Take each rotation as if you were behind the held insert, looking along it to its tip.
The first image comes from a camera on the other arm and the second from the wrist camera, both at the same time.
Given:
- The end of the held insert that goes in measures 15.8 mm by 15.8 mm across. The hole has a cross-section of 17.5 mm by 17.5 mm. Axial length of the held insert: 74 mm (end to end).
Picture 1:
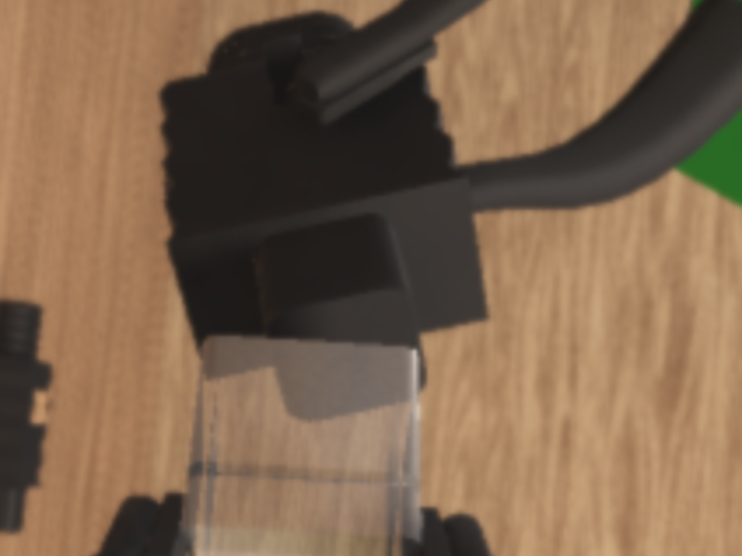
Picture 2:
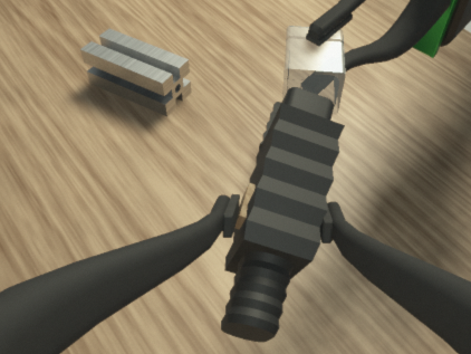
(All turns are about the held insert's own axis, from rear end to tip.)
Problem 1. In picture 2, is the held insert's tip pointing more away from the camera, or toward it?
away
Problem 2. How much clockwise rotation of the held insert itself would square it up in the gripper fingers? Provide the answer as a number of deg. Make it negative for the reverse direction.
-13
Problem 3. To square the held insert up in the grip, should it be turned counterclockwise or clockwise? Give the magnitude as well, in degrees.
counterclockwise, 13°
